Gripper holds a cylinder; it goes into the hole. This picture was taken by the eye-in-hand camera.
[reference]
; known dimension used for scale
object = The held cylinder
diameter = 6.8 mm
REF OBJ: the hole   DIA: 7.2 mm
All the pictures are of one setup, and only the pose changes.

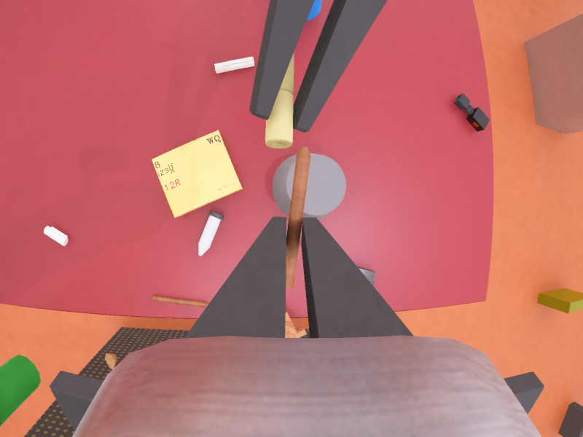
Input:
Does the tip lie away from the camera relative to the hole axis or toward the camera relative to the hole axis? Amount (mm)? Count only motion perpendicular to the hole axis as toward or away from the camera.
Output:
Away, 0.7 mm

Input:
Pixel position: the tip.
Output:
(304,146)

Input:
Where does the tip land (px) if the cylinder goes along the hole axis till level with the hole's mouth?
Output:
(304,145)

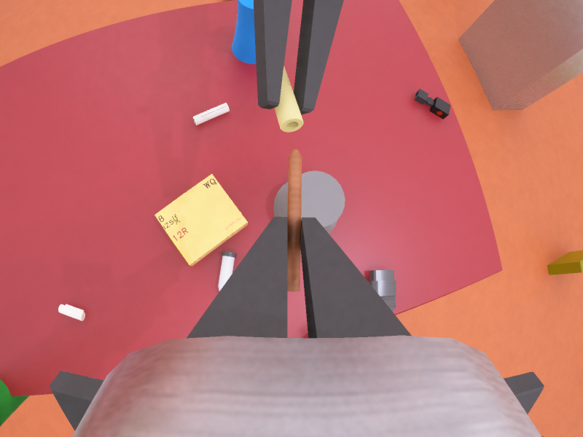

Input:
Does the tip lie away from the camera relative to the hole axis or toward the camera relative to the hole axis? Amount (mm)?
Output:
Toward, 0.9 mm

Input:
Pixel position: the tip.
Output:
(295,150)

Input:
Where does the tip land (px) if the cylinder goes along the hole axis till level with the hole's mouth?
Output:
(288,125)

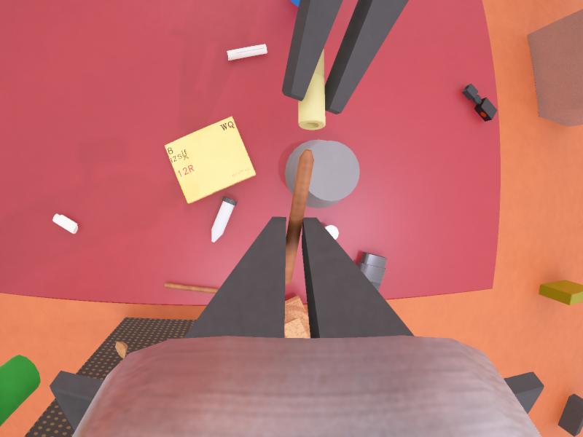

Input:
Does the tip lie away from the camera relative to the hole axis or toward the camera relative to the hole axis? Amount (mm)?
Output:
Toward, 8.5 mm

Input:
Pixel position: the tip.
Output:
(308,150)

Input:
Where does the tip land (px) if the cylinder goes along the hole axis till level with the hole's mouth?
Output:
(308,118)

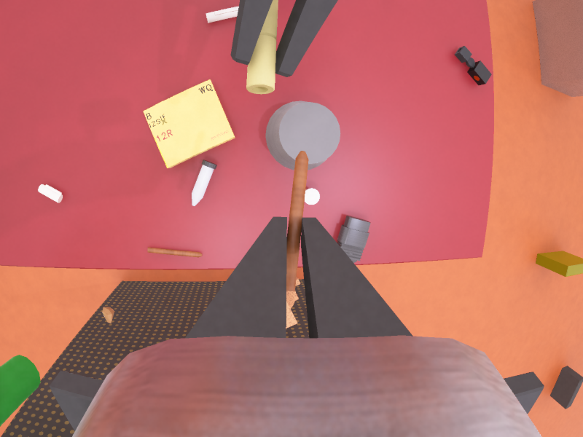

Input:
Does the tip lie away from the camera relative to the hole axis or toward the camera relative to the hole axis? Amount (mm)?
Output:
Away, 26.4 mm

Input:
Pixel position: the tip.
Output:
(302,151)

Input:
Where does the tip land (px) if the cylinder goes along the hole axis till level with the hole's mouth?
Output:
(303,107)
